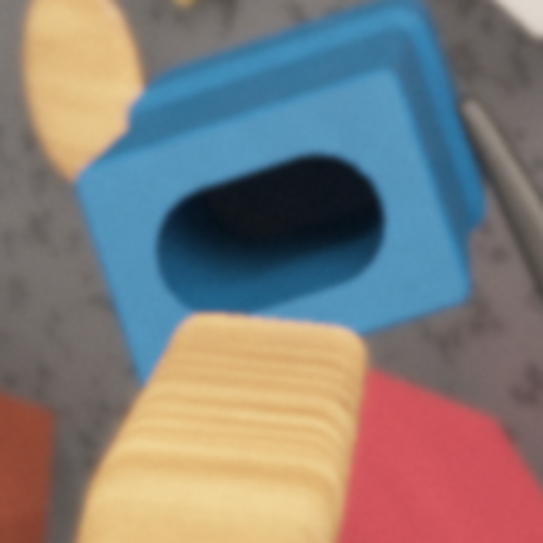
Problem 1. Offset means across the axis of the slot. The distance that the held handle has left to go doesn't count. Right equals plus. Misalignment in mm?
3 mm
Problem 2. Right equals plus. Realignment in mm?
-3 mm
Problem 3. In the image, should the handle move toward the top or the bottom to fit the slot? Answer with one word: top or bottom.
top
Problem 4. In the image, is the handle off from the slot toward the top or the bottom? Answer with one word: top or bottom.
bottom
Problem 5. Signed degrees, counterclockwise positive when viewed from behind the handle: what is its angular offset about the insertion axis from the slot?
-23
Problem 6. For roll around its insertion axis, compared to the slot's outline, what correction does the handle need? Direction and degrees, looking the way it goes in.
Counterclockwise 23°
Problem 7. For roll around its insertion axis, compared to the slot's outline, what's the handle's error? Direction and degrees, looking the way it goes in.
Clockwise 23°
